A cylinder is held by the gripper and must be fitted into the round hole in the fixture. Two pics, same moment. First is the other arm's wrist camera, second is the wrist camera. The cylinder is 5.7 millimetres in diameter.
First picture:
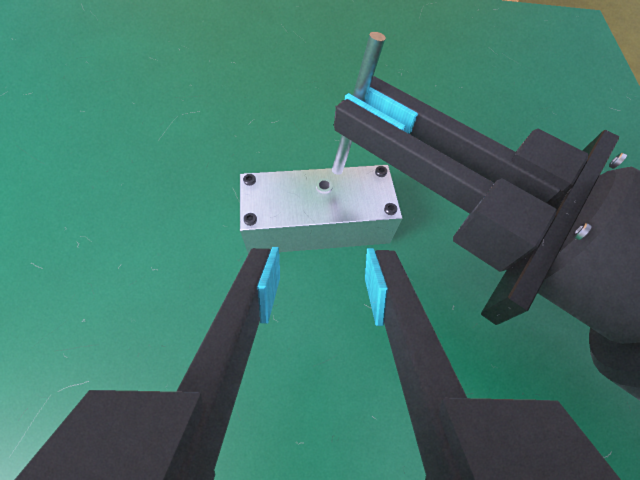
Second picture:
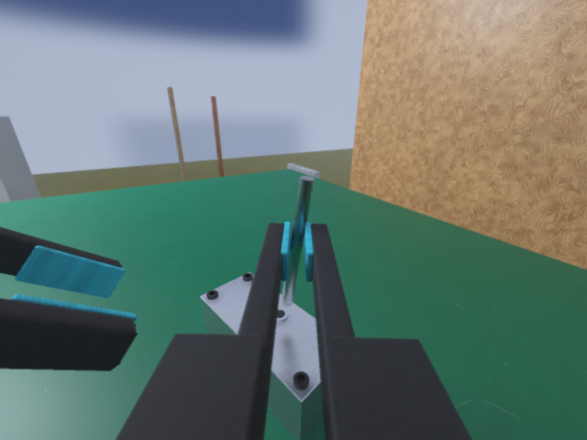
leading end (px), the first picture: (337, 170)
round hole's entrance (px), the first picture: (324, 184)
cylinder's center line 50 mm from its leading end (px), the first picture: (364, 78)
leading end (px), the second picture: (286, 302)
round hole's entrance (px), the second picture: (279, 313)
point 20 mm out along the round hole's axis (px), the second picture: (279, 283)
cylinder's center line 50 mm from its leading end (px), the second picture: (301, 213)
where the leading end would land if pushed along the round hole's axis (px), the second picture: (286, 320)
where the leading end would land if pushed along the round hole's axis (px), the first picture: (335, 184)

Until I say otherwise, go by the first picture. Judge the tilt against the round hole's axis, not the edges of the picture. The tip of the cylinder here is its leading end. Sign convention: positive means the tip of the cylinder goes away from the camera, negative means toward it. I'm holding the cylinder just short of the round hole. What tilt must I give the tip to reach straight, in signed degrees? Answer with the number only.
4.4

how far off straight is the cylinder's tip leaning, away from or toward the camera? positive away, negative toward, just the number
-4.4°

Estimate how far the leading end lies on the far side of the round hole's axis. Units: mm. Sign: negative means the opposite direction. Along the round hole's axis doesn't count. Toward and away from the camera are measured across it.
0.9

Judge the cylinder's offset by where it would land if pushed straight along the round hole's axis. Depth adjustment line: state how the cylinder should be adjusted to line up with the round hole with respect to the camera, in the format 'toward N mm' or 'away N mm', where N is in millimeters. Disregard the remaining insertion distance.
toward 0.9 mm

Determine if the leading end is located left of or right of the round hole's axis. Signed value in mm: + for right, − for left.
5.9

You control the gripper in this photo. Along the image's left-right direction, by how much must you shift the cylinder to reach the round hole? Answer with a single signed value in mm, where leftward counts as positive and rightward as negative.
+5.9 mm

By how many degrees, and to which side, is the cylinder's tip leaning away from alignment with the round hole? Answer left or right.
6.8 degrees, left

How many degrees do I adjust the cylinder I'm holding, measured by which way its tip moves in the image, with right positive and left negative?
6.8°

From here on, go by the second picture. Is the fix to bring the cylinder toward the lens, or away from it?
Away from the lens, 4.7 mm.

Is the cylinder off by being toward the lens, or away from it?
Toward the lens, 4.7 mm.
